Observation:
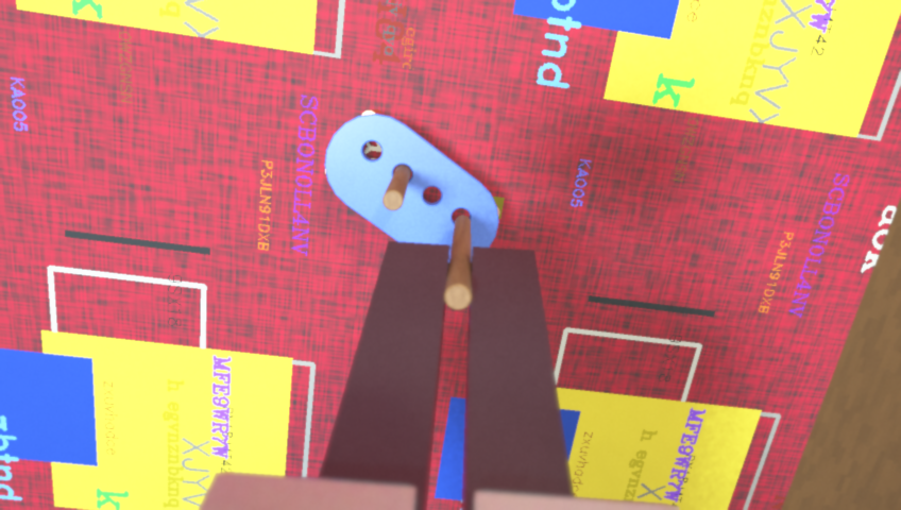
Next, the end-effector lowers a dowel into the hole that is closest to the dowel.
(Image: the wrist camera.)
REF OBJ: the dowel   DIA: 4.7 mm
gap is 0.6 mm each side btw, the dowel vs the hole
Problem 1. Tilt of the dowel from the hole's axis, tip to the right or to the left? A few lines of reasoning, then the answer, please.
Tip at (462, 222)
50 mm back along its center line: (459, 269)
If it were straight, that would be at (476, 278)
The difference has a component of 16.9 px to the left
At about 4.86 px/mm, that's 16.9 / 4.86 = 3.5 mm
Its back end leans asin(3.5 / 50) = 4° that way, so its tip points to the right
So: right

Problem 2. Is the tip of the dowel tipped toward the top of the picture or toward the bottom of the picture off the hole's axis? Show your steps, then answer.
Tip at (462, 222)
50 mm back along its center line: (459, 269)
If it were straight, that would be at (476, 278)
The difference has a component of 8.5 px toward the top of the picture
At about 4.62 px/mm, that's 8.5 / 4.62 = 1.8 mm
Its back end leans asin(1.8 / 50) = 2° that way, so its tip points toward the bottom of the picture
So: down

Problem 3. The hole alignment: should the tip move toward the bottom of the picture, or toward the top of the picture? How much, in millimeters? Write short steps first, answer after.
Tip at (462, 222), hole at (461, 217)
Gap along the axis ≈ 8.3 mm
Pushed straight in, it lands at (461, 216)
Its miss has a component of 0.8 px toward the top of the picture
Scale that way ≈ 3.16 px/mm
Offset = 0.8 / 3.16 = 0.3 mm
So: 0.3 mm down
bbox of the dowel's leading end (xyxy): [454, 215, 470, 230]
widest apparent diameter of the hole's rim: 19 px
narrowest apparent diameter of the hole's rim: 18 px
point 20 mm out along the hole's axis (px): (464, 233)
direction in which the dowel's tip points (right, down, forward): [0.03, -0.25, 0.97]
